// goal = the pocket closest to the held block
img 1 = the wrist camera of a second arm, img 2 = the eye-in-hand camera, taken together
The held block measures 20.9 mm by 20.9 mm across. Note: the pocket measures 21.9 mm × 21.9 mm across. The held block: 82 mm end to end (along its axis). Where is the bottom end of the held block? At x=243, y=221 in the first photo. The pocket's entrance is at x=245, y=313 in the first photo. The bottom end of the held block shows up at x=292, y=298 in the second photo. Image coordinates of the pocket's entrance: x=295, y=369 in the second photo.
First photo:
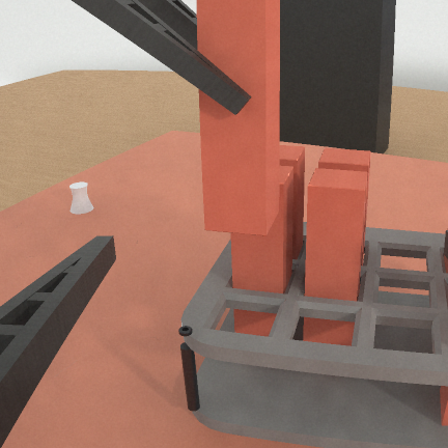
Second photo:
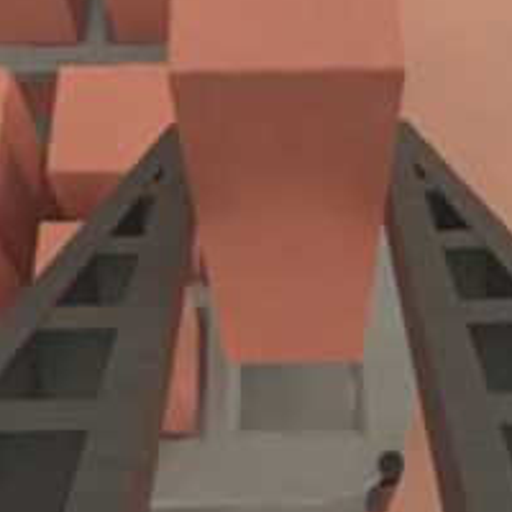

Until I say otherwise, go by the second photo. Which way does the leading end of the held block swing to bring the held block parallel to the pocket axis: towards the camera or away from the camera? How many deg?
0°

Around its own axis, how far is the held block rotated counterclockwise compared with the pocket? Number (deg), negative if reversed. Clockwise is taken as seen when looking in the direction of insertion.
0
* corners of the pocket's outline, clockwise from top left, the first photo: x=225, y=295, x=280, y=301, x=267, y=333, x=209, y=325
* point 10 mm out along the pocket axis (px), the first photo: x=244, y=290
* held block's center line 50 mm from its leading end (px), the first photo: x=240, y=75
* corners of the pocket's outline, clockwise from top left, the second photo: x=238, y=315, x=350, y=313, x=355, y=427, x=237, y=428
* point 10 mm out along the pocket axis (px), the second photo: x=295, y=353
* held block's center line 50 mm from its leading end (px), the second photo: x=288, y=145
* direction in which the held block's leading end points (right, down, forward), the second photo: [0.02, 0.52, 0.85]
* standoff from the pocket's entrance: 37.7 mm
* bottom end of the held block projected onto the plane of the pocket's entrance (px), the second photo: x=293, y=369
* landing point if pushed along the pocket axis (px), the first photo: x=245, y=312
